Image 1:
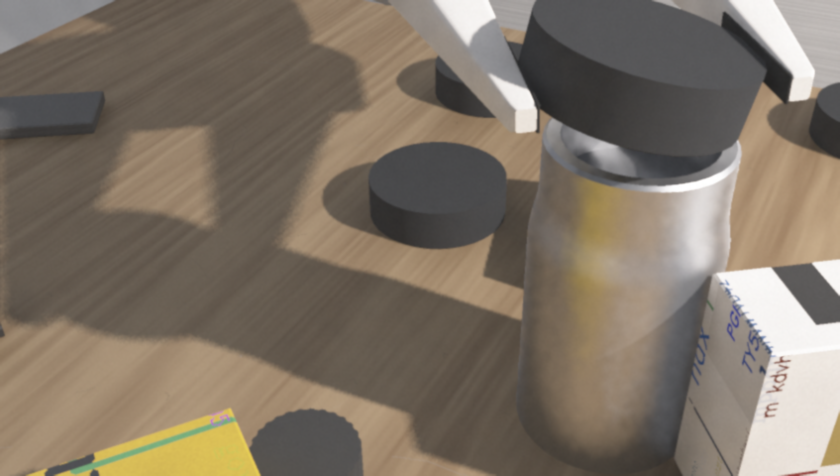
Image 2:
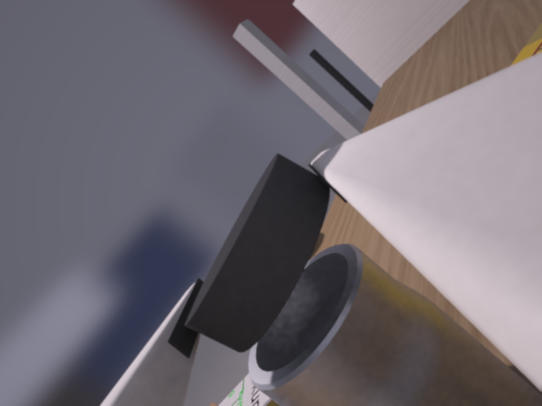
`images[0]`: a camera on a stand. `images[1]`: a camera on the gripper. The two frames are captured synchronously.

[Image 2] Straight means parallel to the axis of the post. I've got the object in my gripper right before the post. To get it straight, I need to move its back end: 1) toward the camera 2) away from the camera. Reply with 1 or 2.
1
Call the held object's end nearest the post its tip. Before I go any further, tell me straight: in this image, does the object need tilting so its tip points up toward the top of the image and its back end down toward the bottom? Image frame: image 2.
No
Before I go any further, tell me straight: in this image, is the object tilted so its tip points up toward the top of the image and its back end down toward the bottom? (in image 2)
Yes
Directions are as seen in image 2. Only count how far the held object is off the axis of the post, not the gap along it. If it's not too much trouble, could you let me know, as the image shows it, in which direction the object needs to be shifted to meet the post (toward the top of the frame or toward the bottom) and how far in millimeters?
Toward the bottom of the frame, 6.8 mm
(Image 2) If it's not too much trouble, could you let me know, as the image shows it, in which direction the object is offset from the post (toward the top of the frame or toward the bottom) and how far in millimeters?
Toward the top of the frame, 6.8 mm
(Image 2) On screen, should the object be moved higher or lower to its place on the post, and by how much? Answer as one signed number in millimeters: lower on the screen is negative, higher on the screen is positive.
-6.8 mm
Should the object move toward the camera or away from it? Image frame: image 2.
toward
